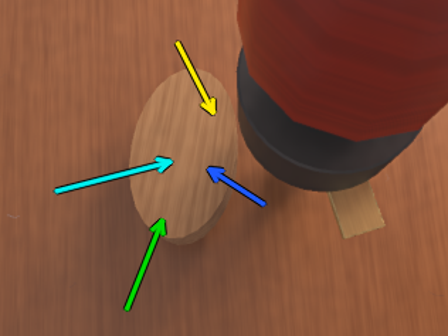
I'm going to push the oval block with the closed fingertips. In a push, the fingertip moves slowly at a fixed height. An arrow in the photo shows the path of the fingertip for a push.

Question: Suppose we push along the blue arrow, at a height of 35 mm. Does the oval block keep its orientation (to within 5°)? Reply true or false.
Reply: true
